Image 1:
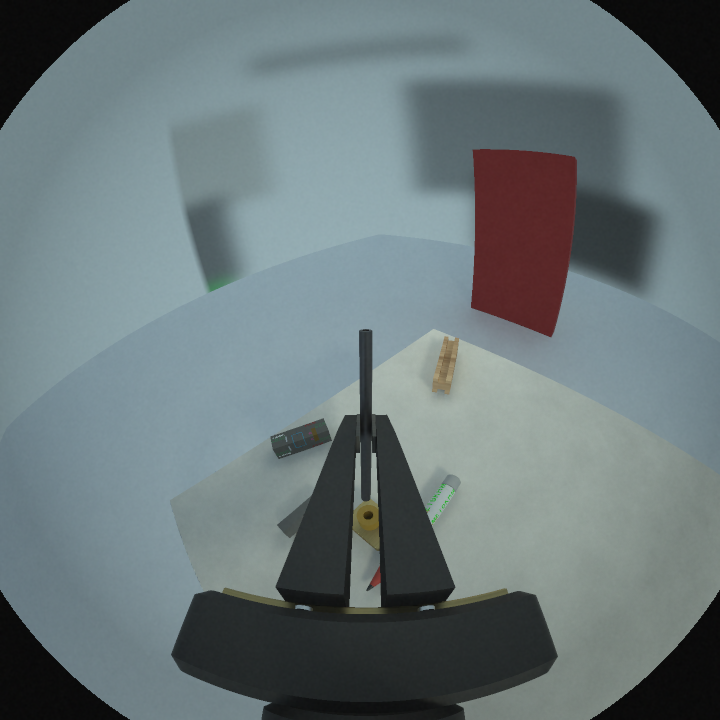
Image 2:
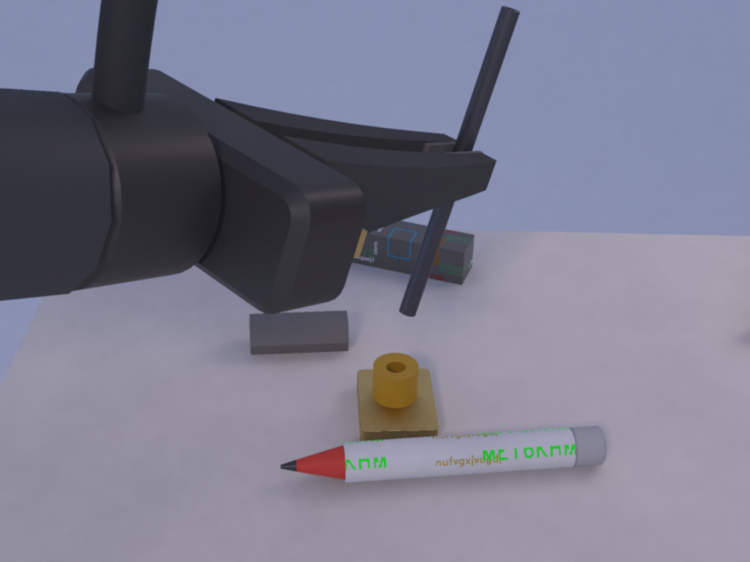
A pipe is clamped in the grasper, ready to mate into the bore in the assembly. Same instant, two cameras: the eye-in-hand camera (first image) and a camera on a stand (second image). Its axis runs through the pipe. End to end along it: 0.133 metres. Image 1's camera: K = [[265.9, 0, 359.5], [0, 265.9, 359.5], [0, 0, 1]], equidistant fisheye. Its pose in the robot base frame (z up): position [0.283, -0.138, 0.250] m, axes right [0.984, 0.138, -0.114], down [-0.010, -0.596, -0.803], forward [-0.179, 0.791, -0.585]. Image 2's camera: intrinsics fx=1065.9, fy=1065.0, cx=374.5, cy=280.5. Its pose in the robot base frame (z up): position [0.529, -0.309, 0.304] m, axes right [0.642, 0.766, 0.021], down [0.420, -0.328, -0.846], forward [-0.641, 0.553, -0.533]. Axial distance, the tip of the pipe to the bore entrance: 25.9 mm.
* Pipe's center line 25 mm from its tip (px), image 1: (365, 476)
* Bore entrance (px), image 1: (368, 515)
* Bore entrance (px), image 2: (395, 366)
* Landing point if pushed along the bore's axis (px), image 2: (405, 361)
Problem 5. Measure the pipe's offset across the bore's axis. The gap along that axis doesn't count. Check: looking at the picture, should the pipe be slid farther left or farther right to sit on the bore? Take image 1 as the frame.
Farther left
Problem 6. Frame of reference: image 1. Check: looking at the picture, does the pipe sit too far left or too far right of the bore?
Too far right
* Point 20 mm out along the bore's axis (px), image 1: (365, 506)
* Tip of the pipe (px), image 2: (407, 312)
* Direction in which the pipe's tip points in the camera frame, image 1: [0.01, 0.94, 0.33]
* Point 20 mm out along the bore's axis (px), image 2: (397, 328)
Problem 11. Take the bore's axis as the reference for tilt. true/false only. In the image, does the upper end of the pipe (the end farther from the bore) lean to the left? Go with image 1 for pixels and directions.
false
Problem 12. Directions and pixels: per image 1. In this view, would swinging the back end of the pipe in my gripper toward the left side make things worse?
No
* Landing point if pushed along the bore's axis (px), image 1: (368, 509)
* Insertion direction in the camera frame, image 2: [-0.02, 0.85, 0.53]
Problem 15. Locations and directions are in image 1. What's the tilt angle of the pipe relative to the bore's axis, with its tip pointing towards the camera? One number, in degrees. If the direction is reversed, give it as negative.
+15
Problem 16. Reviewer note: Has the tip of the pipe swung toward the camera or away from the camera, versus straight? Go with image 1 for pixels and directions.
The tip has swung 15° toward the camera.
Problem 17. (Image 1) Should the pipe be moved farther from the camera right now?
No
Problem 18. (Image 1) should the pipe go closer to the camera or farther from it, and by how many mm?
closer to the camera, 5.2 mm
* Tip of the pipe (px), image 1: (365, 498)
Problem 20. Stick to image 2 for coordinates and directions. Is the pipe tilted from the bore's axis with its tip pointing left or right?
Left
